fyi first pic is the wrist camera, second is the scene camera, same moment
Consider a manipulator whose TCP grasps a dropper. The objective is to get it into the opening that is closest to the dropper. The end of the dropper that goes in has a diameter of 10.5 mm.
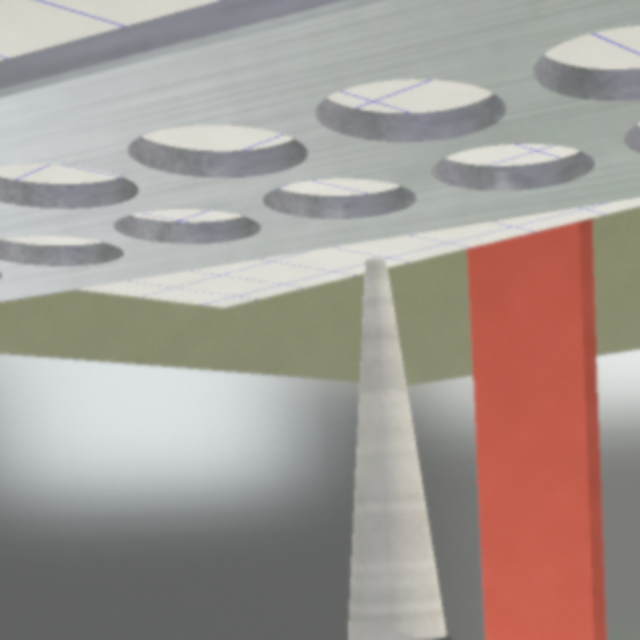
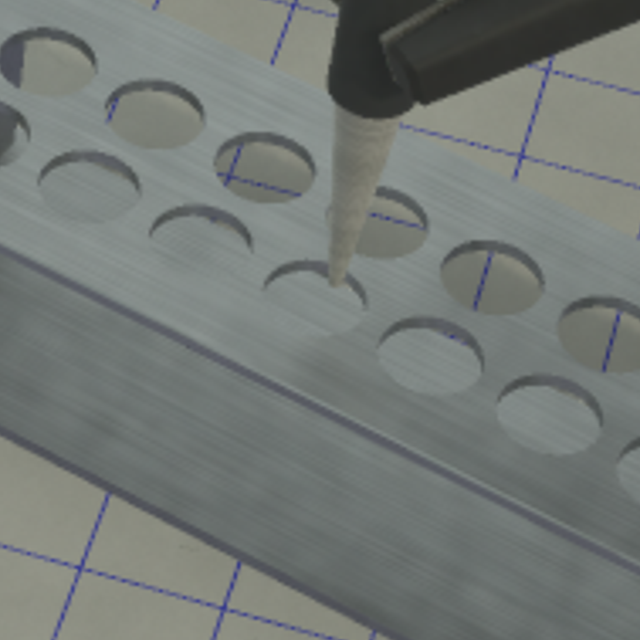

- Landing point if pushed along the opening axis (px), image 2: [329, 311]
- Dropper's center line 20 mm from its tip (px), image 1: [387, 459]
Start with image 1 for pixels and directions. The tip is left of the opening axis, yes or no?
No
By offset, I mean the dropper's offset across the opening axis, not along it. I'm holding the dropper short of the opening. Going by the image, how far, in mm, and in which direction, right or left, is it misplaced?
3 mm, right
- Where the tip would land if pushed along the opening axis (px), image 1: [372, 197]
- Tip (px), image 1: [375, 260]
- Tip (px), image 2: [334, 282]
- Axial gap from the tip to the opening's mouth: 6 mm
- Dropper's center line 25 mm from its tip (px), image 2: [358, 161]
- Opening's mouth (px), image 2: [314, 297]
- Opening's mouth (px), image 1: [340, 200]
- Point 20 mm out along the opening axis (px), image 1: [352, 401]
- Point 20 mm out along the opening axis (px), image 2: [332, 202]
